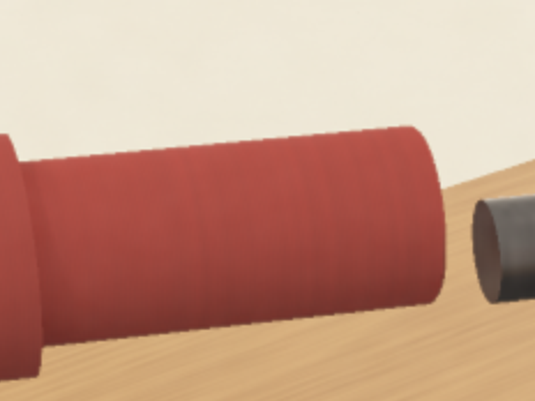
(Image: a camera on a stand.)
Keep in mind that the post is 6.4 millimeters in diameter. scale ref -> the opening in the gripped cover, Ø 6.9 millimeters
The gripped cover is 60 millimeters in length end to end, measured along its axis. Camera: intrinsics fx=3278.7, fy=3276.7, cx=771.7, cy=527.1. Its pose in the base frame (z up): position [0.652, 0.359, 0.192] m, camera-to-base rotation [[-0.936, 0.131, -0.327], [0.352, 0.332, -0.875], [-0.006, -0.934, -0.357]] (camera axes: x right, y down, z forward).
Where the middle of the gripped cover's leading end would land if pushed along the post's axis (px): (466, 210)
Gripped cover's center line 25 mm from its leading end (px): (11, 256)
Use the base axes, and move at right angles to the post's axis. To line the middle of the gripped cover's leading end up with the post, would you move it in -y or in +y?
+y
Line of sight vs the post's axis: 75°
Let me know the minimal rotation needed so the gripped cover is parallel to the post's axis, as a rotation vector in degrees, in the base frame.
[0, 0, 0]
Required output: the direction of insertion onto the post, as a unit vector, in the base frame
[-1.00, 0.00, 0.00]
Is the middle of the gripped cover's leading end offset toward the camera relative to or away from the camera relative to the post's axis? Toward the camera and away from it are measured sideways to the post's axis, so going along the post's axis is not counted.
Away
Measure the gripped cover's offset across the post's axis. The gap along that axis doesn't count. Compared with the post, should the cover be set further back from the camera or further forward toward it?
Further forward
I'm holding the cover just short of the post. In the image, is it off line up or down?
up
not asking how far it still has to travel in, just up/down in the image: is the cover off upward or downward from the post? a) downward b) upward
b
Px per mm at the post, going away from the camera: 4.2
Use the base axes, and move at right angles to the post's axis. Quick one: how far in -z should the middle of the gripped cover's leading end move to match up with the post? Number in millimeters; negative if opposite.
+1.6
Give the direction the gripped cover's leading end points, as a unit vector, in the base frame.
[-1.00, 0.00, 0.00]
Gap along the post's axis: 2.7 mm
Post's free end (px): (486, 251)
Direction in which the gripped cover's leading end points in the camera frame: [0.94, -0.13, 0.33]
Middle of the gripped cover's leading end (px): (424, 214)
